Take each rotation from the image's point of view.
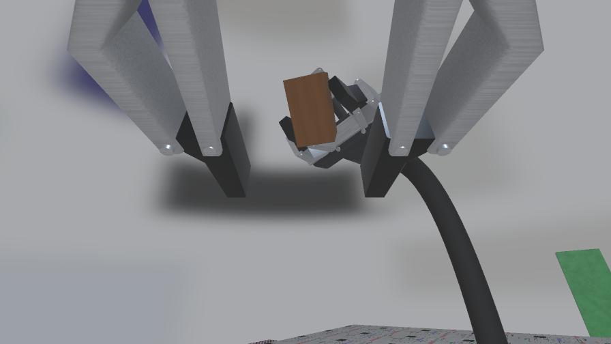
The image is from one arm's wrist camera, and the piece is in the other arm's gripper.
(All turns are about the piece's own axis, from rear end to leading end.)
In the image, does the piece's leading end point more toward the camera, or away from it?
toward
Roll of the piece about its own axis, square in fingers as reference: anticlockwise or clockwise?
clockwise
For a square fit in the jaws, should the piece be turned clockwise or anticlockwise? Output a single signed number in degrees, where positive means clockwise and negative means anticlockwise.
-27.4
